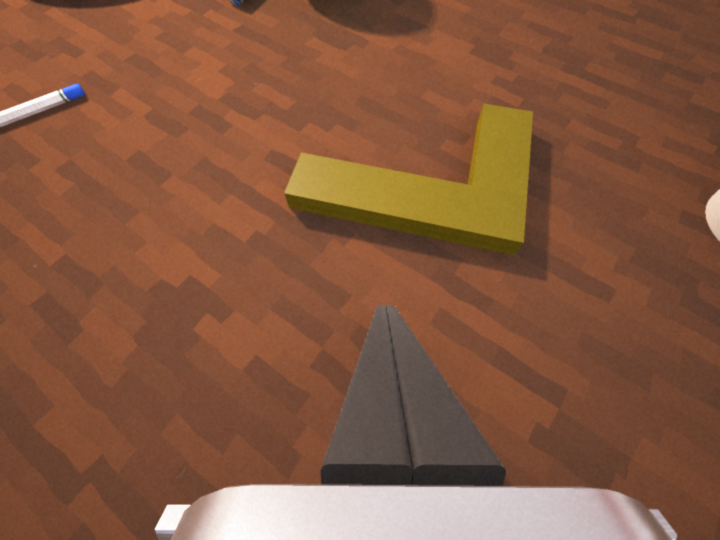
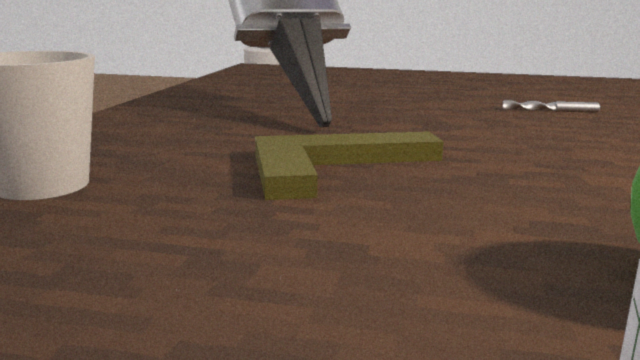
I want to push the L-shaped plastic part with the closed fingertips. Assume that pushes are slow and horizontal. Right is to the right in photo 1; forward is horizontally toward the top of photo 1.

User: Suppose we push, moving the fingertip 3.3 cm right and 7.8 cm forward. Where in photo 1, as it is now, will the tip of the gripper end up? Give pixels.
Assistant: (439, 181)

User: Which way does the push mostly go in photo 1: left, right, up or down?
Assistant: up

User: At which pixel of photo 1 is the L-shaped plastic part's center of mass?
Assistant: (437, 185)

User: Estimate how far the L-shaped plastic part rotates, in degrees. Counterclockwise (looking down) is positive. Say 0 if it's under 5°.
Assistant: 0
